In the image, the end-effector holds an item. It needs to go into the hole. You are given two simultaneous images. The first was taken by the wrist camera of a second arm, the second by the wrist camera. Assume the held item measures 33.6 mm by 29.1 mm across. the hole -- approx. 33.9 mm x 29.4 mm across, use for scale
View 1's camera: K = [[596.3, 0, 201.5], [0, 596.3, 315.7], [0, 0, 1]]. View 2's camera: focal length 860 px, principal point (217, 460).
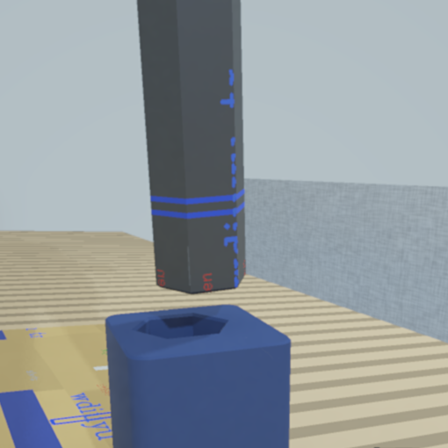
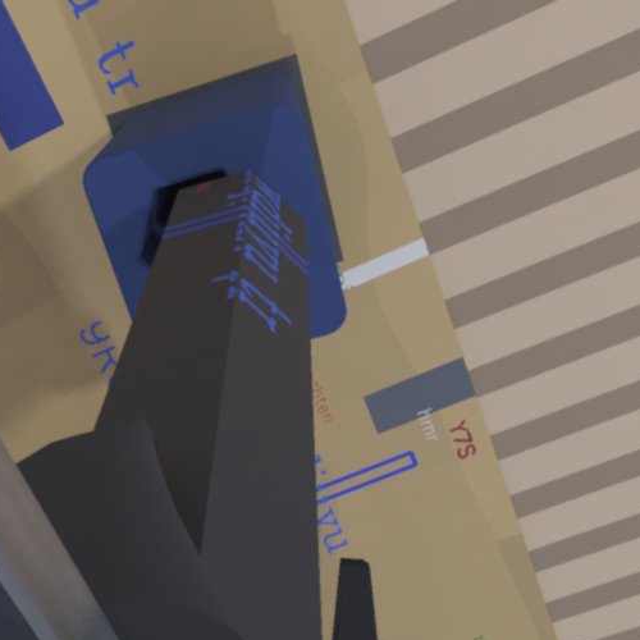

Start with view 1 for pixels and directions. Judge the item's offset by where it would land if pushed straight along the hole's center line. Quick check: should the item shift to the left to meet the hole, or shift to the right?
It should shift to the left.
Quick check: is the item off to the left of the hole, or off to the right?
It's off to the right.
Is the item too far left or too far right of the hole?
right
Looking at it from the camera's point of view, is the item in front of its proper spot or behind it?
behind
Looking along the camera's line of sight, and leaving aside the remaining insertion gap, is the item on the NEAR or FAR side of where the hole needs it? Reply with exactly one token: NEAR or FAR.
FAR
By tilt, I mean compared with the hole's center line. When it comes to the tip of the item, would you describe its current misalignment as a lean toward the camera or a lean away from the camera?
Away
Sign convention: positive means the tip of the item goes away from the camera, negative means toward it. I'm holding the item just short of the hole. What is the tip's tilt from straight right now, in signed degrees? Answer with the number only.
4
